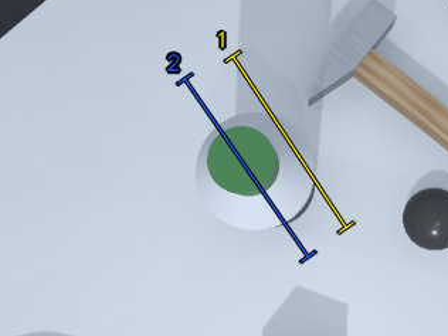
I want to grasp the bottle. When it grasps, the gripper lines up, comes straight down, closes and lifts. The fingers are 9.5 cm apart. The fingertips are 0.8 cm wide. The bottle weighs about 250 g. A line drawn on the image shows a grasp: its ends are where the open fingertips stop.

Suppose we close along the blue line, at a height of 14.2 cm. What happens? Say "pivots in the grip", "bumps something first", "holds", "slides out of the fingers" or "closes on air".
holds
